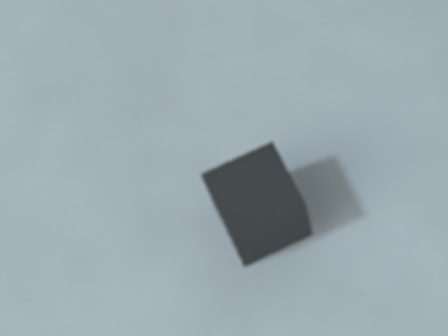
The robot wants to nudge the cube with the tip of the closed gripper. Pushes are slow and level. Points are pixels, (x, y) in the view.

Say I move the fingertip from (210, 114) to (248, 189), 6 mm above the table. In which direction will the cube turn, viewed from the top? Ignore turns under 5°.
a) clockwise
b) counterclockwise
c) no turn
c
